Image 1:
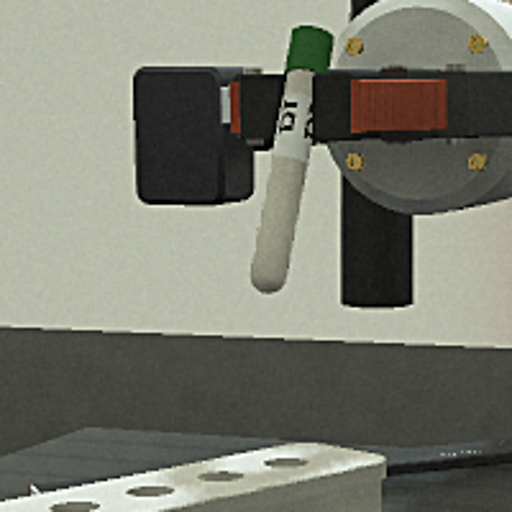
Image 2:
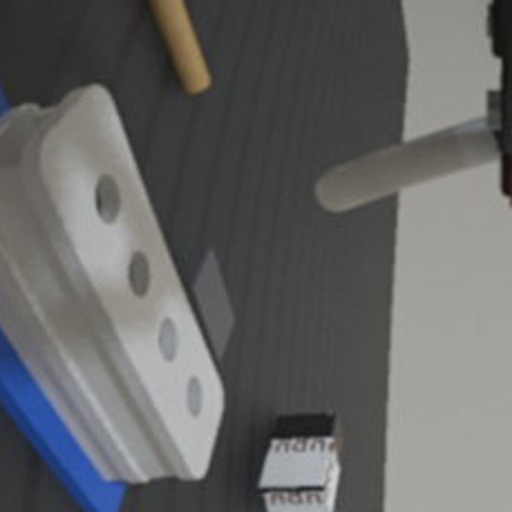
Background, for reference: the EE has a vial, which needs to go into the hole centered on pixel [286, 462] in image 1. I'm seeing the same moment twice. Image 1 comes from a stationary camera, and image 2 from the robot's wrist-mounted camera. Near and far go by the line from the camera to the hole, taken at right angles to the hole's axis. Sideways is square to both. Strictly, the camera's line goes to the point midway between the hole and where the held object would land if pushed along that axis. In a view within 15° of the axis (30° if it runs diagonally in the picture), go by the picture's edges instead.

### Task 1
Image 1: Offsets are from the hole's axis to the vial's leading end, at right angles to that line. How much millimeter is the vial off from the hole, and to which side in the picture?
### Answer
4 mm to the left

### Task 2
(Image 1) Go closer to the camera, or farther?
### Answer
Farther.

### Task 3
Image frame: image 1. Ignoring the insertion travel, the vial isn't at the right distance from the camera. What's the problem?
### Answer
It's too close to the camera.

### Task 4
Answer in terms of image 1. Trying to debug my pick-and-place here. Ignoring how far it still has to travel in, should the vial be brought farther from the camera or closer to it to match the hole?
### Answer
Farther

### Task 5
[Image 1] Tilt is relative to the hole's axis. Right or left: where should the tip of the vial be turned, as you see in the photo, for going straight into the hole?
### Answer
right

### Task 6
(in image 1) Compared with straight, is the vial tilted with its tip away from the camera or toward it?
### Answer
It's tilted with its tip toward the camera.

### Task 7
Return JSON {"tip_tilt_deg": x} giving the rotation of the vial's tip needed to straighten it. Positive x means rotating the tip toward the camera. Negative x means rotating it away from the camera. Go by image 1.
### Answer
{"tip_tilt_deg": -23.6}
